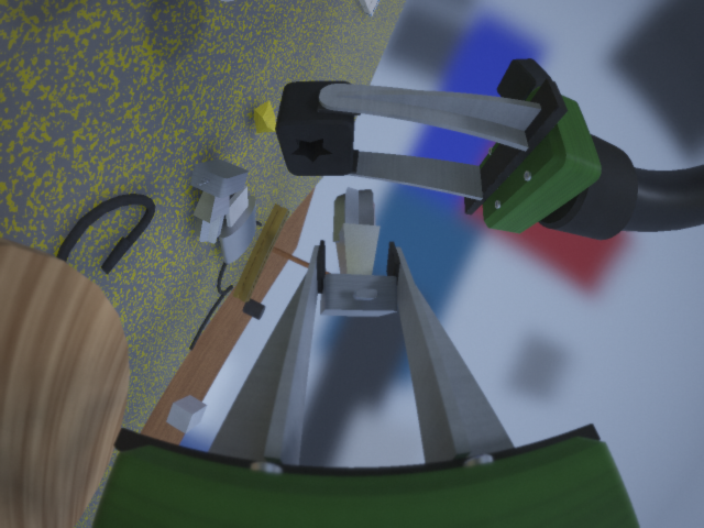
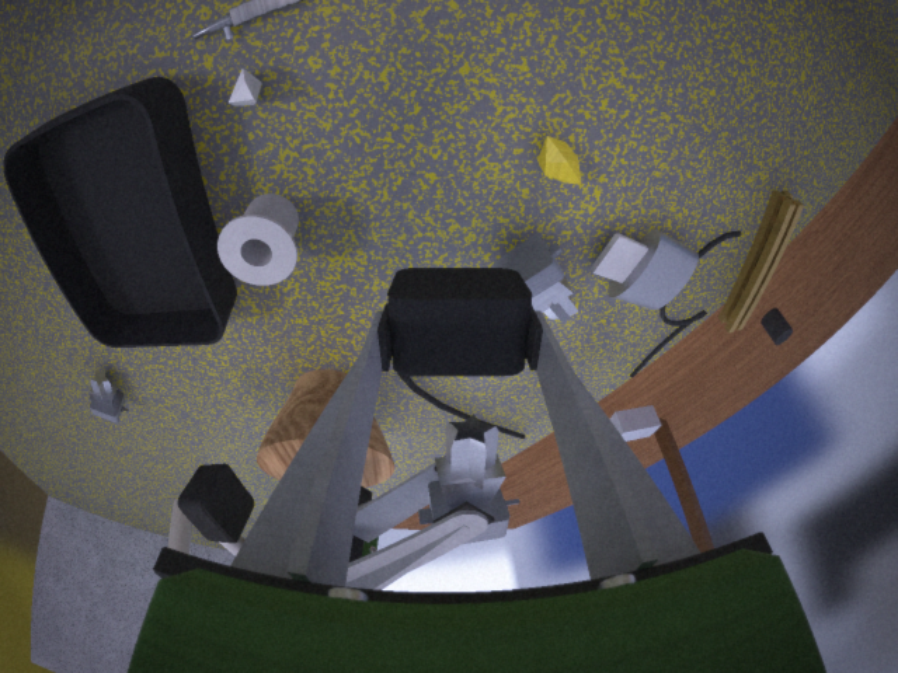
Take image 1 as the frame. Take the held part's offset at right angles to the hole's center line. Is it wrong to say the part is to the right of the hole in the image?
No
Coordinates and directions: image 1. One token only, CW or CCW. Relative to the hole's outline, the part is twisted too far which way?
CW
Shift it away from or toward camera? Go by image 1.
Toward
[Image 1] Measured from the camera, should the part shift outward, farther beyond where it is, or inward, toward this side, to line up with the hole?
Inward
